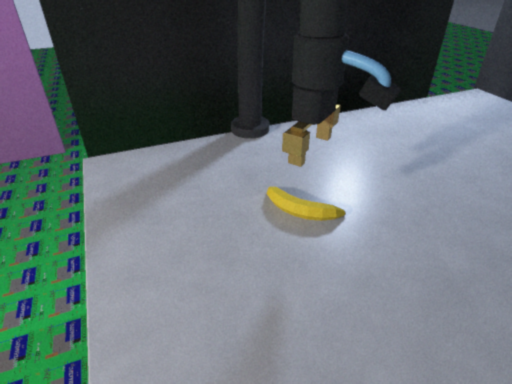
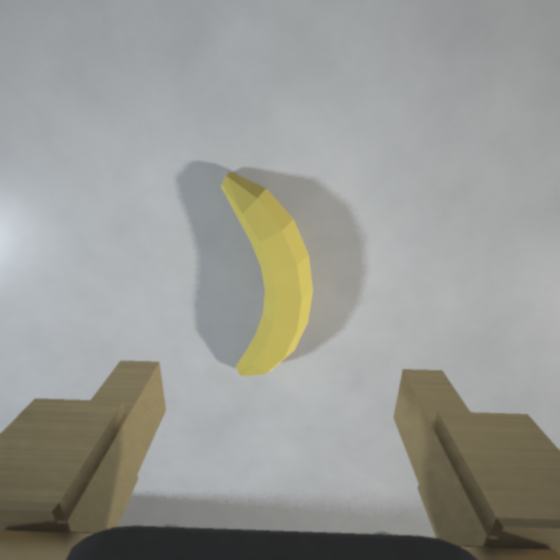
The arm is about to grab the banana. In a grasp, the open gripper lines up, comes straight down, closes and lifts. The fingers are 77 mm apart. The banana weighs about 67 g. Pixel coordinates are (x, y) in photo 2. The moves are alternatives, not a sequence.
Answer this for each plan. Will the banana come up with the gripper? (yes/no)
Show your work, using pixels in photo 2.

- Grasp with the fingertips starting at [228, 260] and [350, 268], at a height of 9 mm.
Way in: clear.
The fingers overlap it by 17 mm from their tips.
Width at the pads: 35 mm
Once gripped, the pads press on it head-on.
Weight: about 67 g
Center of mass: [275, 289], 19 mm horizontally from the middle of where it's gripped
The pads can hold that.
Answer: yes

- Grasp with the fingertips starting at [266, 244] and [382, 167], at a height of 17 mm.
Way in: a finger hits the banana at [269, 266].
Answer: no

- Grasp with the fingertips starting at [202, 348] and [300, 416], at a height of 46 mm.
Way in: clear.
Between the pads: nothing. They close 21 mm short of it.
Answer: no

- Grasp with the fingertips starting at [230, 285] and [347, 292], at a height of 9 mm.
Way in: clear.
The fingers overlap it by 18 mm from their tips.
Width at the pads: 31 mm
Once gripped, the pads press on it about 5° from head-on.
Weight: about 67 g
Center of mass: [275, 289], 8 mm horizontally from the middle of where it's gripped
The pads can hold that.
Answer: yes

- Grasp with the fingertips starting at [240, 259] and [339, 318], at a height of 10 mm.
Way in: clear.
The fingers overlap it by 17 mm from their tips.
Width at the pads: 41 mm
Once gripped, the pads press on it head-on.
Weight: about 67 g
Center of mass: [275, 289], 7 mm horizontally from the middle of where it's gripped
The pads can hold that.
Answer: yes

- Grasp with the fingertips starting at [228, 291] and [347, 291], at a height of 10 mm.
Way in: clear.
The fingers overlap it by 17 mm from their tips.
Width at the pads: 31 mm
Once gripped, the pads press on it head-on.
Weight: about 67 g
Center of mass: [275, 289], 9 mm horizontally from the middle of where it's gripped
The pads can hold that.
Answer: yes
